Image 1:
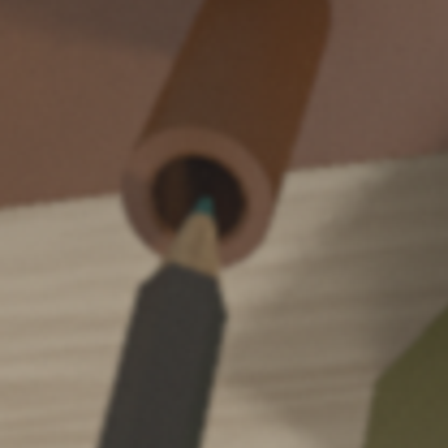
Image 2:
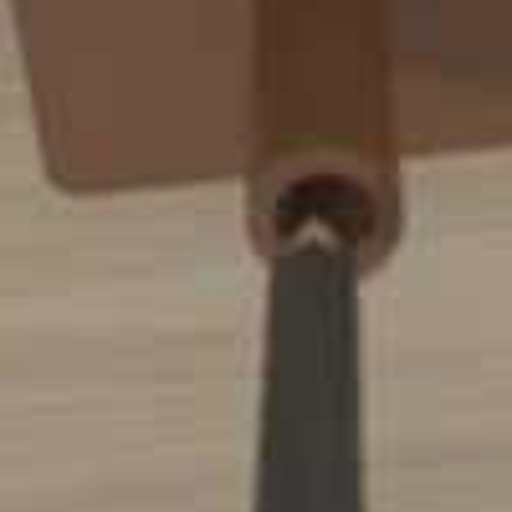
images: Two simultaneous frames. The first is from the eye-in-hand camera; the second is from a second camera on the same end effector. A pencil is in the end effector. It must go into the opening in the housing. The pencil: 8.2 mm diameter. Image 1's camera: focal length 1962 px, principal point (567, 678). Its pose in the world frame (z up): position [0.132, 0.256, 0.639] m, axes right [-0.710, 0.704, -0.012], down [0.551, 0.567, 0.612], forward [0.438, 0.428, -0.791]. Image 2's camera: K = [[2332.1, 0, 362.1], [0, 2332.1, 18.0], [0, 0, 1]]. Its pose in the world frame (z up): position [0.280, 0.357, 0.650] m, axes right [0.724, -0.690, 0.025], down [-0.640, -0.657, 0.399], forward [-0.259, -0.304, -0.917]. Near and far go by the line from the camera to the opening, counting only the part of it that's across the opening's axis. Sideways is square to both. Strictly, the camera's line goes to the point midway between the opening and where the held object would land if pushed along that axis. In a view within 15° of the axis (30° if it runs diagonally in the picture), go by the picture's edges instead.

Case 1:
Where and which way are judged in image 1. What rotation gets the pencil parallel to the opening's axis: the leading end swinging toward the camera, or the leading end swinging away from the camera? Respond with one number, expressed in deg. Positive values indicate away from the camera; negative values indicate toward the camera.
8

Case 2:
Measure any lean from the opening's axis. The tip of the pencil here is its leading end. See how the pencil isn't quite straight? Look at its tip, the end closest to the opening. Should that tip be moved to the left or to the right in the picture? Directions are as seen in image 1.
Right

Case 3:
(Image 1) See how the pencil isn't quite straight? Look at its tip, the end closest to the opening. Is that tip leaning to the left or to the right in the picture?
Left
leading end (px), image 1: (205, 202)
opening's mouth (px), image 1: (197, 201)
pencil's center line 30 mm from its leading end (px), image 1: (159, 405)
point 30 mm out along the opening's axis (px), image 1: (137, 356)
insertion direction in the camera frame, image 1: [0.01, -0.61, 0.79]
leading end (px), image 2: (315, 221)
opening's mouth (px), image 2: (324, 220)
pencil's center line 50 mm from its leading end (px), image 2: (311, 470)
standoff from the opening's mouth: 0.2 mm
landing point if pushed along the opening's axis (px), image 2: (315, 220)
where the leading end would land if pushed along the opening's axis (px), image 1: (206, 201)
